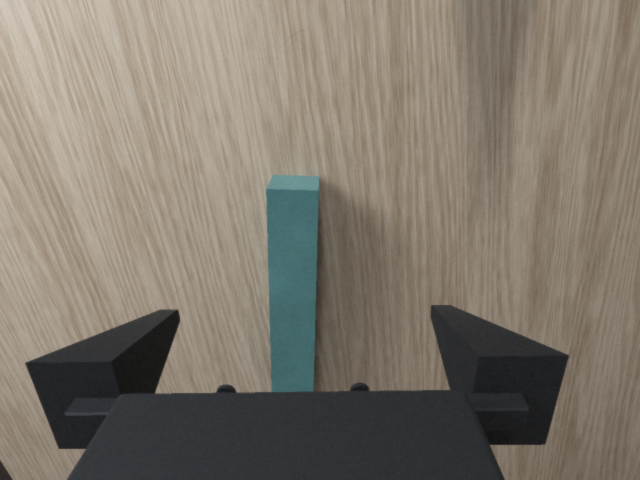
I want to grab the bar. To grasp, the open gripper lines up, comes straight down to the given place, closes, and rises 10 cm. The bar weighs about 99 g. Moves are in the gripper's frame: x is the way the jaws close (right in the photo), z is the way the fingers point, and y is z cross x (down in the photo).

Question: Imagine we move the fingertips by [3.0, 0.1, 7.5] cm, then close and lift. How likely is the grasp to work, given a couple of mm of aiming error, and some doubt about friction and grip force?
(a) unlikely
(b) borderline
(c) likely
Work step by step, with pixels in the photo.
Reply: Open fingertips: [277, 239] and [452, 235]
Their height above the table: 1.5 cm
Way in: a finger hits the bar at [267, 253].
Answer: a

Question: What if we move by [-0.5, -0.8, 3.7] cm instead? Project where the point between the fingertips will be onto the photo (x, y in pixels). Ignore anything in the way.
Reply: [297, 252]

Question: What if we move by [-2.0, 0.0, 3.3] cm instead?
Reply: [265, 273]

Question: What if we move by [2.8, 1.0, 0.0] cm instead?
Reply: [377, 333]
